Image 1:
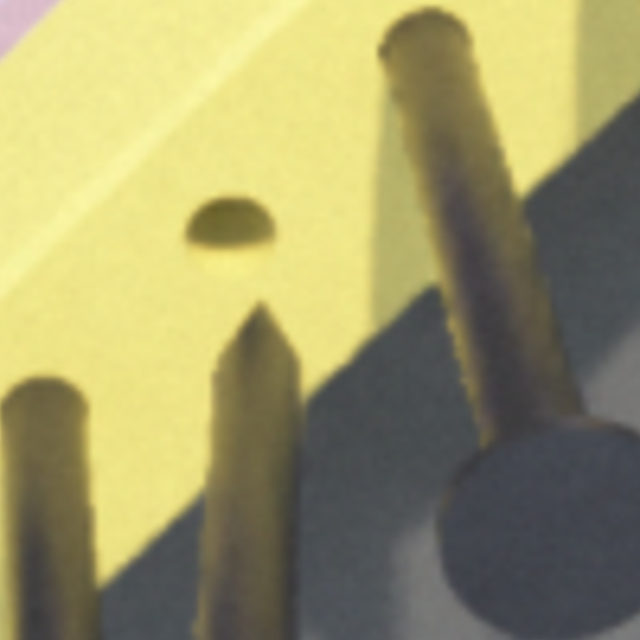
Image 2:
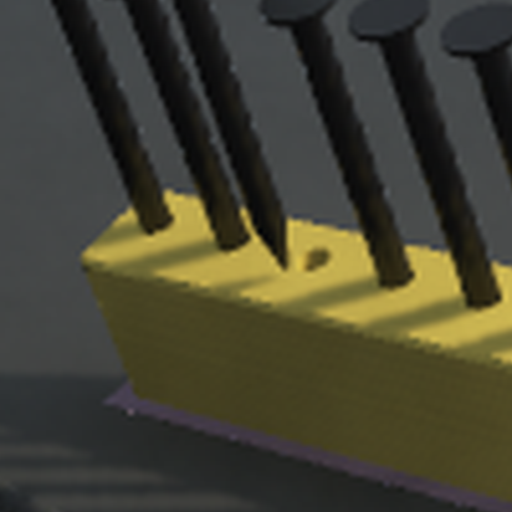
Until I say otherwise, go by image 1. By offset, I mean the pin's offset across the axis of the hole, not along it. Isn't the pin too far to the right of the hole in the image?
Yes
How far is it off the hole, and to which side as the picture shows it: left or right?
1 mm to the right
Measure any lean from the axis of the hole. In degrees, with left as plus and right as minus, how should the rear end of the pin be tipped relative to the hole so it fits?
-6°
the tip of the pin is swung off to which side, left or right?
right
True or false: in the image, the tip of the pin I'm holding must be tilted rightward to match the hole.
False
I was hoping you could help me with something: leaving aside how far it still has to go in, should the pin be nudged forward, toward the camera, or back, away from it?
forward
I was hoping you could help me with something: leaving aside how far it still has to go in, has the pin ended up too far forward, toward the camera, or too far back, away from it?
back
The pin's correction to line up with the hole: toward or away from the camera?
Toward
